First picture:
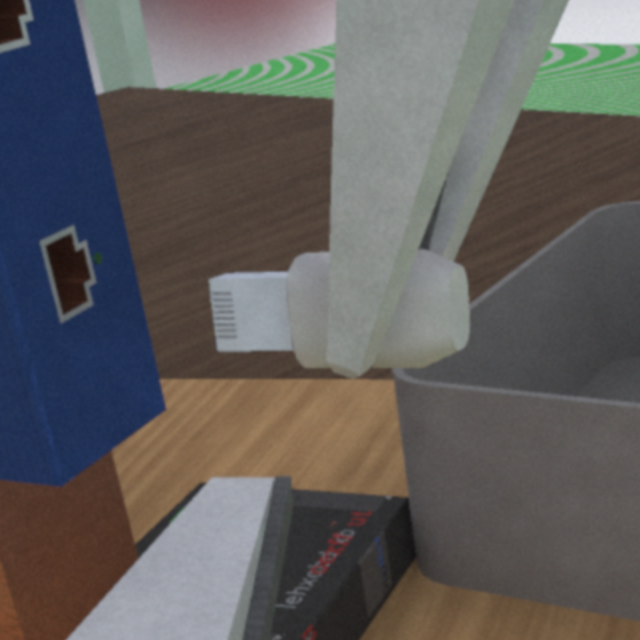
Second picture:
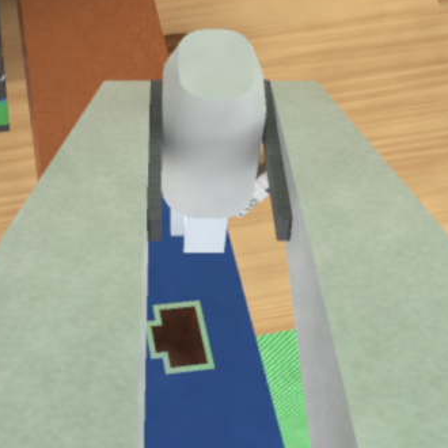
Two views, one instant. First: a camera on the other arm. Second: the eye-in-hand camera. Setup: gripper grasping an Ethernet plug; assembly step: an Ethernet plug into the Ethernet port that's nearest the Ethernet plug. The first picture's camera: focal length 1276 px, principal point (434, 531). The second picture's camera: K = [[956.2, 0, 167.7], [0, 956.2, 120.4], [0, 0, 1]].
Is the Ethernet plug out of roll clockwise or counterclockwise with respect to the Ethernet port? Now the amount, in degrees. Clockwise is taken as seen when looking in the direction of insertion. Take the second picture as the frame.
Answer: 10° clockwise

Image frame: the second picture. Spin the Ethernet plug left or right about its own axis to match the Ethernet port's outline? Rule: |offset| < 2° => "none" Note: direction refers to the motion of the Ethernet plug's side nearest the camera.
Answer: right

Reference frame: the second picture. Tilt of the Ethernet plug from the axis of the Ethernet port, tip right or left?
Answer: right

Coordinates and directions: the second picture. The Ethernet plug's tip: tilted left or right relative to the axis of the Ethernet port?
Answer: right

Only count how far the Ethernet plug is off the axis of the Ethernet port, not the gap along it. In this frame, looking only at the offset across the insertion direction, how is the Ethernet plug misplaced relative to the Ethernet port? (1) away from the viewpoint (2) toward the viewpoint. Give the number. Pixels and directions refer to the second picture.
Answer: 1

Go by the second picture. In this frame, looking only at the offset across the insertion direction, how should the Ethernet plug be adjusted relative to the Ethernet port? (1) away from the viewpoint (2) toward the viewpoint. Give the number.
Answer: 2

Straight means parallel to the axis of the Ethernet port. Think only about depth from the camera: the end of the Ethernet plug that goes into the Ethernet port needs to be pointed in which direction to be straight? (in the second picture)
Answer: Toward the camera

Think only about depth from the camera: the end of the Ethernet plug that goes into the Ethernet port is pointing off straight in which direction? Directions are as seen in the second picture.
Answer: Away from the camera
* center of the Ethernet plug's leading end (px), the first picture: (221, 312)
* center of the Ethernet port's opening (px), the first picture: (67, 274)
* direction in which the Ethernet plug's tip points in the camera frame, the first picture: [-0.95, -0.04, 0.30]
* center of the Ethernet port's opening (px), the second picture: (183, 336)
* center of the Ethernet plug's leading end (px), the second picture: (202, 223)
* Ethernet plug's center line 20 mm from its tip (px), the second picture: (208, 154)
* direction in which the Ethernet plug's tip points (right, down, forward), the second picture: [-0.02, 0.62, 0.78]
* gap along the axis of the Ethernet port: 30.2 mm
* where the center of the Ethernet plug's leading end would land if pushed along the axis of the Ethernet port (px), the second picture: (178, 310)
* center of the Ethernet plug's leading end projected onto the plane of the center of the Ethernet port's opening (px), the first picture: (73, 305)
